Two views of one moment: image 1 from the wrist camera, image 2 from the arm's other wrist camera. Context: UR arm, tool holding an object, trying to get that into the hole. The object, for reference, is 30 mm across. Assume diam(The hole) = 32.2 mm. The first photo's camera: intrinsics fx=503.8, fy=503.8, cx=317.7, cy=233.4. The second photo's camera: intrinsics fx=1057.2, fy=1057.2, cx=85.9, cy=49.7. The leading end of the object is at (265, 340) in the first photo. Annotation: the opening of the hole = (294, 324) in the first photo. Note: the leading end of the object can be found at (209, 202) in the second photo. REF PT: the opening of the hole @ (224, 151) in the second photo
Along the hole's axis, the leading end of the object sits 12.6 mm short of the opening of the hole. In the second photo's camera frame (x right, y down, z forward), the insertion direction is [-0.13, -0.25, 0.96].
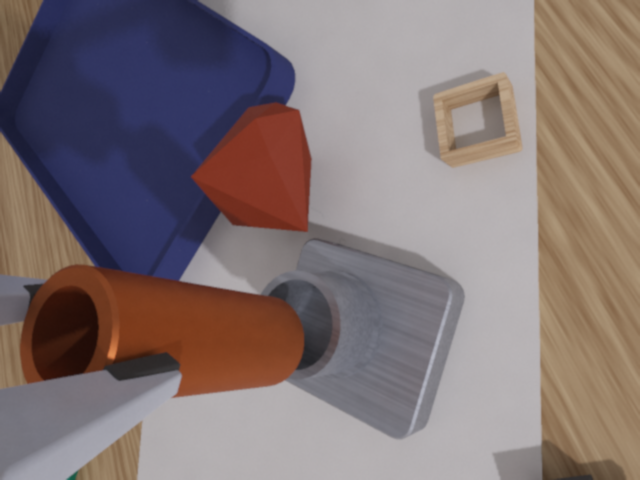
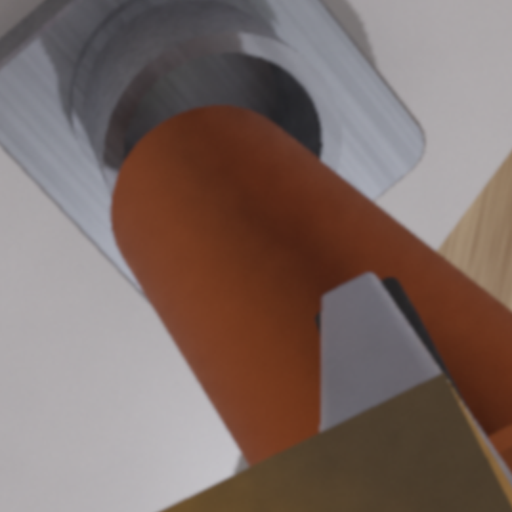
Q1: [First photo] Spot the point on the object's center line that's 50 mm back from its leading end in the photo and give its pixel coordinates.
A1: (158, 337)
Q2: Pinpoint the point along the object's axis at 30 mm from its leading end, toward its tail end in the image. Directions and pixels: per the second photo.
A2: (295, 300)
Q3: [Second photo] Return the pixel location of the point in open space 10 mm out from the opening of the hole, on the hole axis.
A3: (241, 174)
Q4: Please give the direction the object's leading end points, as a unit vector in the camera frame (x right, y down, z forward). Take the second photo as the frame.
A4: [-0.23, -0.25, 0.94]
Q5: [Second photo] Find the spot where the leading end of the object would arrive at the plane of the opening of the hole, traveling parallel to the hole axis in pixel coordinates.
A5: (190, 171)
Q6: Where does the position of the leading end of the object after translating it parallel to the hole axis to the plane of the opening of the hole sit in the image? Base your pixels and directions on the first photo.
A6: (287, 339)
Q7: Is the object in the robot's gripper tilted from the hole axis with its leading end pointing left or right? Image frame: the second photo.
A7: left
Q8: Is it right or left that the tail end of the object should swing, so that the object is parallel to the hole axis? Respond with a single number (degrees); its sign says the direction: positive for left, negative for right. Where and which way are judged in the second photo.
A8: 6.3
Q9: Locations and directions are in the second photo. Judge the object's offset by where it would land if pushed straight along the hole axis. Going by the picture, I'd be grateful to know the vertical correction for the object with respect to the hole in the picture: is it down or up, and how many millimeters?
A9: Up, 3 mm
